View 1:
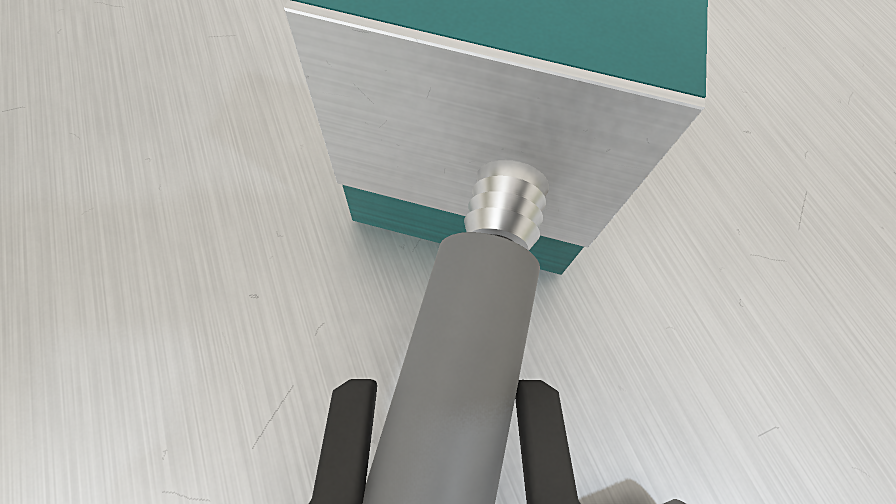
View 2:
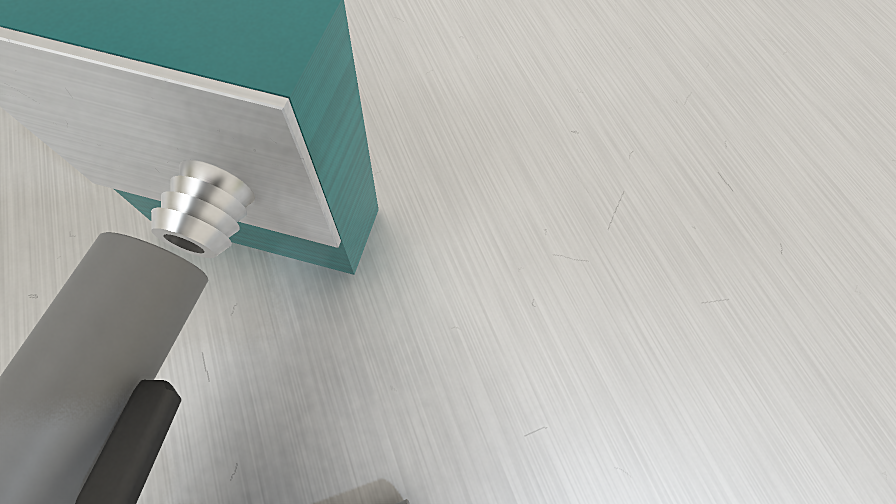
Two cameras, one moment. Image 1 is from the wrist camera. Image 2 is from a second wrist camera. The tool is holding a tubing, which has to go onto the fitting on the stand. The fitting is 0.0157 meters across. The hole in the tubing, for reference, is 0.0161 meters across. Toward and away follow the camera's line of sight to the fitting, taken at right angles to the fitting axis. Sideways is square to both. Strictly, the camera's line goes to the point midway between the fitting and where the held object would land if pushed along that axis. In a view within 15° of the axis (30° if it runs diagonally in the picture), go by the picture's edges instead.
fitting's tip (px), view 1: [497, 244]
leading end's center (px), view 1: [488, 258]
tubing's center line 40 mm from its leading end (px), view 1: [431, 488]
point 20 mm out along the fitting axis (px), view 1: [475, 339]
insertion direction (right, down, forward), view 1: [0.25, -0.88, 0.41]
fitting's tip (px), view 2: [184, 244]
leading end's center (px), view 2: [156, 258]
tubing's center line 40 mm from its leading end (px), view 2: [14, 488]
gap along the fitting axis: 5.1 mm
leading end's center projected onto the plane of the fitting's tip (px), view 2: [170, 235]
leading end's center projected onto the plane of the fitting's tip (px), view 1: [494, 235]
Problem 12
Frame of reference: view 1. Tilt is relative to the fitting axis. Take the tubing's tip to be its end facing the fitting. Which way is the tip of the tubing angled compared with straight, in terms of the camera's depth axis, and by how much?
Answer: Away from the camera, 2°
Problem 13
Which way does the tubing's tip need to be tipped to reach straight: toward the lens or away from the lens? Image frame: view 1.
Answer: Toward the lens, by 2°.
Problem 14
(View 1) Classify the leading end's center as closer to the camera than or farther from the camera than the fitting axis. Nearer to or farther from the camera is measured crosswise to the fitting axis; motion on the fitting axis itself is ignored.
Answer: closer
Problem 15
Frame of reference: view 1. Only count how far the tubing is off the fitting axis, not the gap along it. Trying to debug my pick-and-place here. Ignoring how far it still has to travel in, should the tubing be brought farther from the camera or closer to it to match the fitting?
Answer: Farther
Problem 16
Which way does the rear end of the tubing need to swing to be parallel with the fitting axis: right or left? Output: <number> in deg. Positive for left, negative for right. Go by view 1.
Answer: 0
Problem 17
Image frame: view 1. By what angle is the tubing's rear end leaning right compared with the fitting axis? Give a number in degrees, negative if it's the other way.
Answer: 0
